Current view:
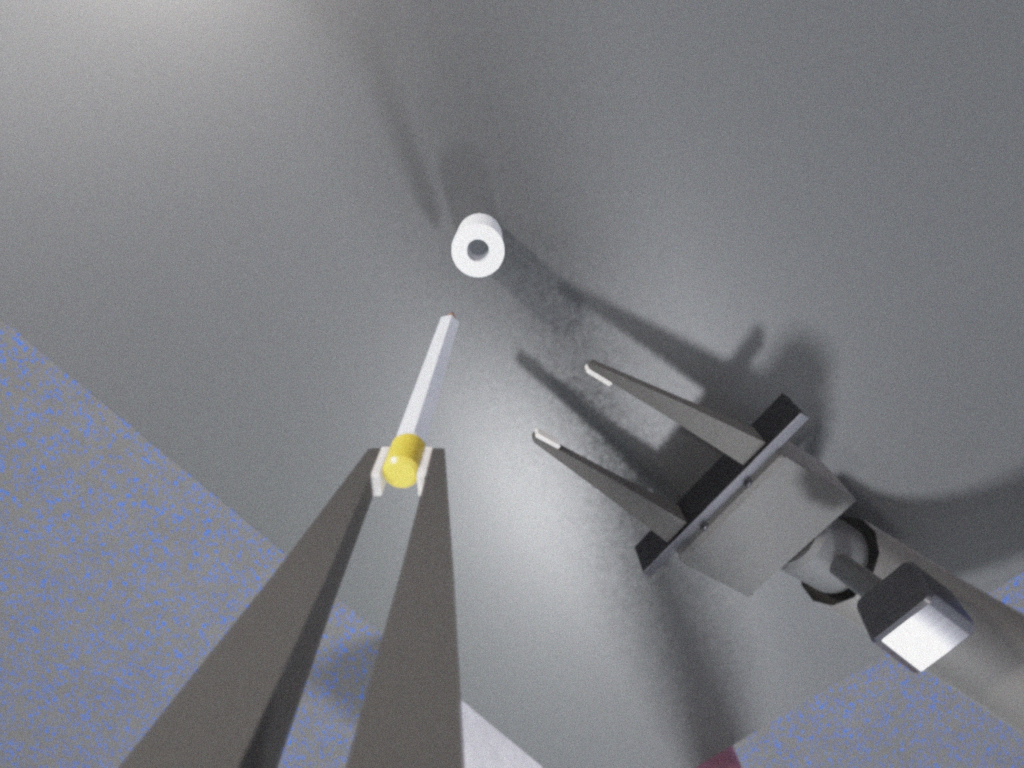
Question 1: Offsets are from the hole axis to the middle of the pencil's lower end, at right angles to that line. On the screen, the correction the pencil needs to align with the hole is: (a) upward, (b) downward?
(a) upward
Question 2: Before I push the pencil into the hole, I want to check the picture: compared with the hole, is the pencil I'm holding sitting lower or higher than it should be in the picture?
lower
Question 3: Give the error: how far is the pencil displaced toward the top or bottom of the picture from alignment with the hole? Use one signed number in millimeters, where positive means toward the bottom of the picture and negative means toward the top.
+28.5 mm
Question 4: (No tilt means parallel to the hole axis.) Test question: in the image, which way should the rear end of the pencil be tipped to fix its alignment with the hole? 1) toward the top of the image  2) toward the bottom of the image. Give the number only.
1
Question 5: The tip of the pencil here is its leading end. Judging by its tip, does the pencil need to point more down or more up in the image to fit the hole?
down
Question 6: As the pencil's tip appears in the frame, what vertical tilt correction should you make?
Tip tilted down
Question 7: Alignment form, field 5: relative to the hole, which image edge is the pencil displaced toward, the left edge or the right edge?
Left edge
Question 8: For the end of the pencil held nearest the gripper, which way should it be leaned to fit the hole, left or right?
right
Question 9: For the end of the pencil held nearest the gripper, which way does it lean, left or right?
left
